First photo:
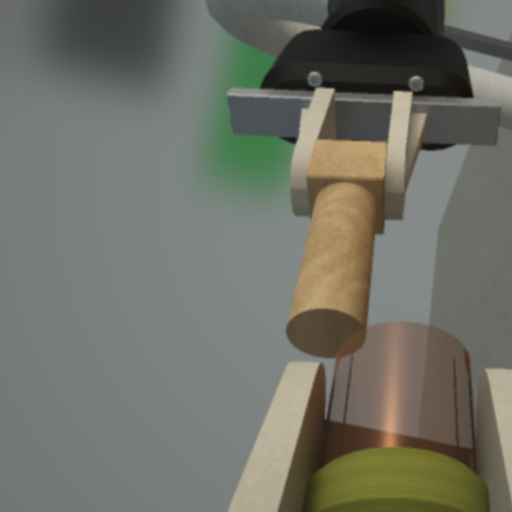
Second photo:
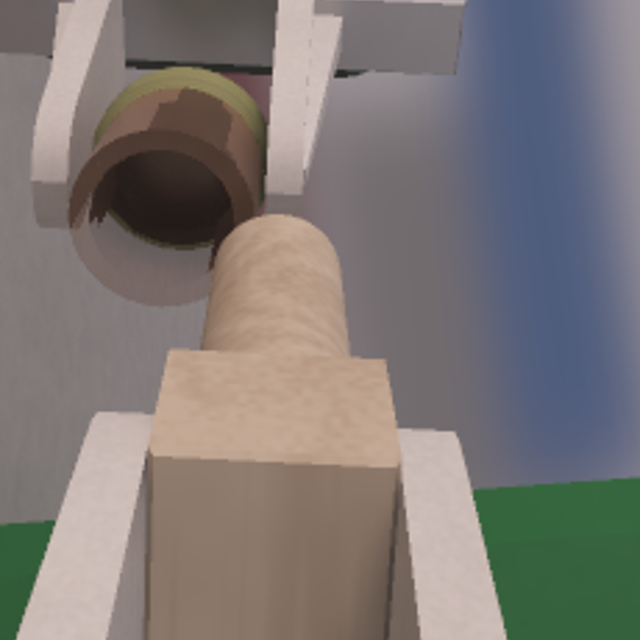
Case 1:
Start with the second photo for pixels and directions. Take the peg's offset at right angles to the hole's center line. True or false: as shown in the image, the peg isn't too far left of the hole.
True

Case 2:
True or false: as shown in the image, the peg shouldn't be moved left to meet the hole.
False

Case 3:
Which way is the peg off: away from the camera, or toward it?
away

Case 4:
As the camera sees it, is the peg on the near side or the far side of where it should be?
the far side
